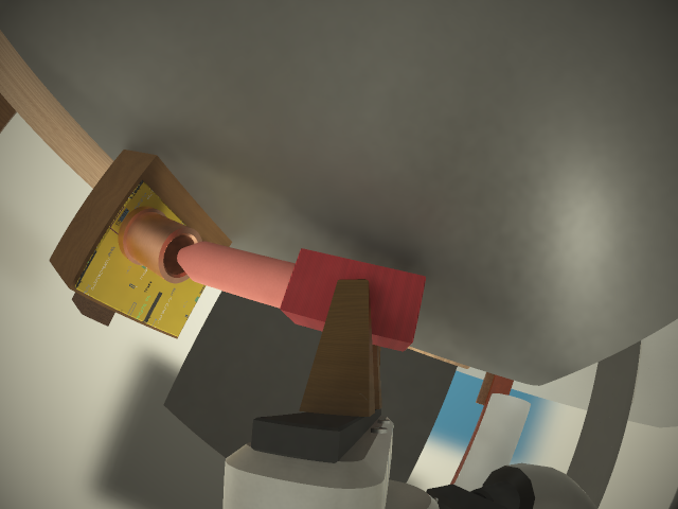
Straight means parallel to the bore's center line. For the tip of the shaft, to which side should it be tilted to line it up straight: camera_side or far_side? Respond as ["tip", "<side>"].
["tip", "far_side"]
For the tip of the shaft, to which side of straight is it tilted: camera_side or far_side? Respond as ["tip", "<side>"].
["tip", "camera_side"]
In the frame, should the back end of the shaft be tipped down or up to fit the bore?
down
